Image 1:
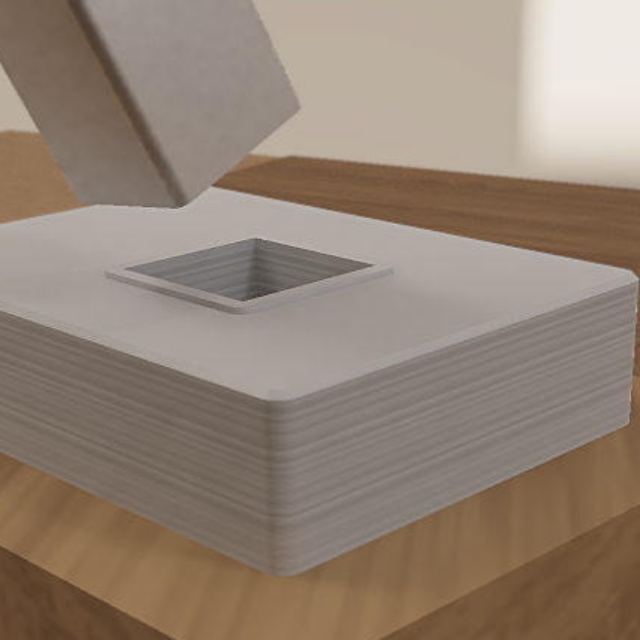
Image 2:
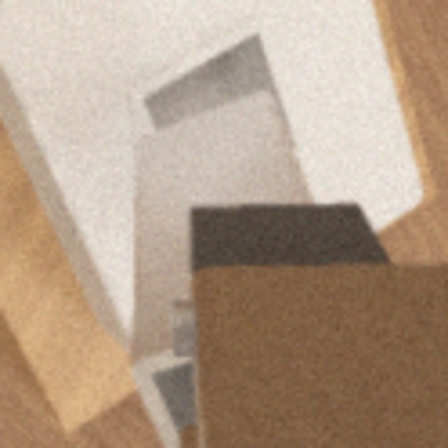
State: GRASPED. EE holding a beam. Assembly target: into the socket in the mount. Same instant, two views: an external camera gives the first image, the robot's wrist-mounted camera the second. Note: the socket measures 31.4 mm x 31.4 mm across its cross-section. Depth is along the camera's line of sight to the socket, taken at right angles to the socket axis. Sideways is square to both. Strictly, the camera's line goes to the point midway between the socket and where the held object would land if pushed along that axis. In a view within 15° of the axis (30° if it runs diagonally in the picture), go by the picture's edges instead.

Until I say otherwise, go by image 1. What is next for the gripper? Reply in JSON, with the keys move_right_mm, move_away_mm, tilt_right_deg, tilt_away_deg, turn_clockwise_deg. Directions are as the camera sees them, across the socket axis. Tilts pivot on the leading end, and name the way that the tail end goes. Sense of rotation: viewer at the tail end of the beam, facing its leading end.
{"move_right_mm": 9.6, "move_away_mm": 8.3, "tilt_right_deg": 23, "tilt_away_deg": 12, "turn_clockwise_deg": 0}
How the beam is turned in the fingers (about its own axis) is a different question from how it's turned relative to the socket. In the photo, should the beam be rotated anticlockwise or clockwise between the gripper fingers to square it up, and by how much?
It should be rotated 21° clockwise between the fingers.
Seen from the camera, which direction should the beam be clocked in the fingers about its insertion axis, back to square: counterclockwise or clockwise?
clockwise
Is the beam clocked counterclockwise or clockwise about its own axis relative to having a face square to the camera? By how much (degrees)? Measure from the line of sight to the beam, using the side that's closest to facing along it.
33 degrees counterclockwise
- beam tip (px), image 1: [188, 154]
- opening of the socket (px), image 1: [249, 267]
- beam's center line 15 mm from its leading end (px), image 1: [147, 73]
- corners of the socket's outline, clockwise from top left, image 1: [122, 268], [255, 237], [376, 265], [242, 301]
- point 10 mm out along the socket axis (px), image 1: [247, 210]
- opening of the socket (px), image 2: [223, 124]
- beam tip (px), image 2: [225, 178]
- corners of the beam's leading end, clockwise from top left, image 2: [132, 140], [270, 87], [316, 215], [183, 262]
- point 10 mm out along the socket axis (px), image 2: [245, 135]
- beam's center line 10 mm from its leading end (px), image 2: [228, 196]
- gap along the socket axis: 21.4 mm
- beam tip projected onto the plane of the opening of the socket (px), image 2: [177, 152]
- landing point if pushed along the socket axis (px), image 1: [194, 281]
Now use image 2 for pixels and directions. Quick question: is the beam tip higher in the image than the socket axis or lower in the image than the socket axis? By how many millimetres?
10.2 mm lower
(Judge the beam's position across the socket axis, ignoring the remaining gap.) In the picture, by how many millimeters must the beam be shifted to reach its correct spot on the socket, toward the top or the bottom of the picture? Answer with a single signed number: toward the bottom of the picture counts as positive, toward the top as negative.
-10.2 mm
